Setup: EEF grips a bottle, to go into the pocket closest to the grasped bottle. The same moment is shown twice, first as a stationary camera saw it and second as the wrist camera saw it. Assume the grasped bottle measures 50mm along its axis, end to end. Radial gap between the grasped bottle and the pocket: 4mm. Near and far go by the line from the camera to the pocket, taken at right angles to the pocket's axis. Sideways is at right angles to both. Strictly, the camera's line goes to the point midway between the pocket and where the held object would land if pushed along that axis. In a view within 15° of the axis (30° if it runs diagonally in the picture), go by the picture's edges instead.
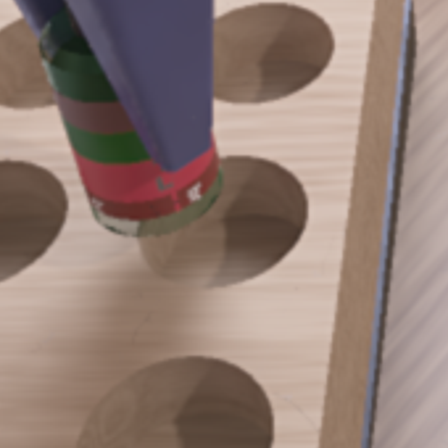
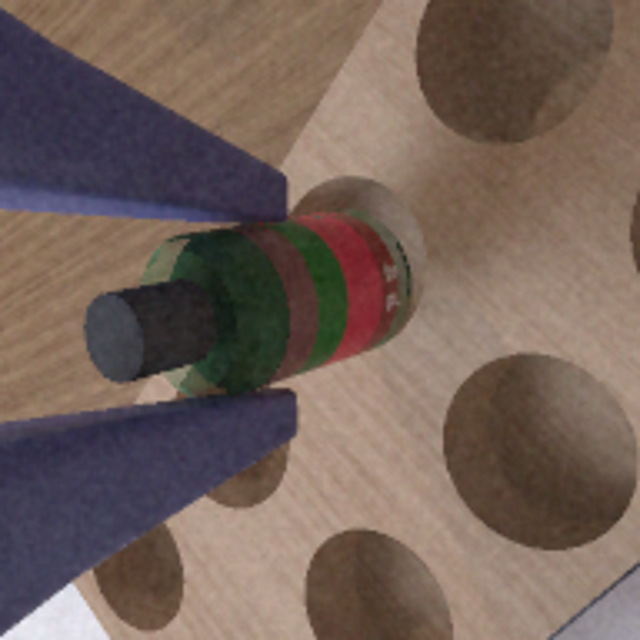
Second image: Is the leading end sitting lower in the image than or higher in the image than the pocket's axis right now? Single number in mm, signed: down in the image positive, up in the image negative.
2.6

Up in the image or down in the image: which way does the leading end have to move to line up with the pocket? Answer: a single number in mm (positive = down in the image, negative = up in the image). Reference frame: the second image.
-2.6

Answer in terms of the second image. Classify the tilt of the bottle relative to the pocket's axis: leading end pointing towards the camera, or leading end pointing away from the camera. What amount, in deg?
towards, 3°

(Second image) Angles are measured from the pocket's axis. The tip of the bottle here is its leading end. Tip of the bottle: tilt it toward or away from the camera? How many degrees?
Away, 3°

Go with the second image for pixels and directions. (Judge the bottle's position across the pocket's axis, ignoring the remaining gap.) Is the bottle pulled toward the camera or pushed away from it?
pulled
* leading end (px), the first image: (159, 198)
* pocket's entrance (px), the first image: (223, 218)
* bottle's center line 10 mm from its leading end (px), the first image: (147, 154)
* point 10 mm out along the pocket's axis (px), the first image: (213, 180)
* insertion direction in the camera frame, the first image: [0.05, 0.76, 0.65]
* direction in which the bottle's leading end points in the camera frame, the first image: [0.06, 0.82, 0.57]
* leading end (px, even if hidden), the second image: (357, 280)
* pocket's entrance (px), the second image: (347, 264)
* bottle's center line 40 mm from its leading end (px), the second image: (171, 324)
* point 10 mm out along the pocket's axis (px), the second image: (313, 267)
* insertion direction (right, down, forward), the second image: [0.66, -0.10, 0.74]
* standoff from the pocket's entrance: 10.9 mm
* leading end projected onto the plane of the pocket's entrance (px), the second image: (394, 276)
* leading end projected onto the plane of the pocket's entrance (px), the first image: (172, 239)
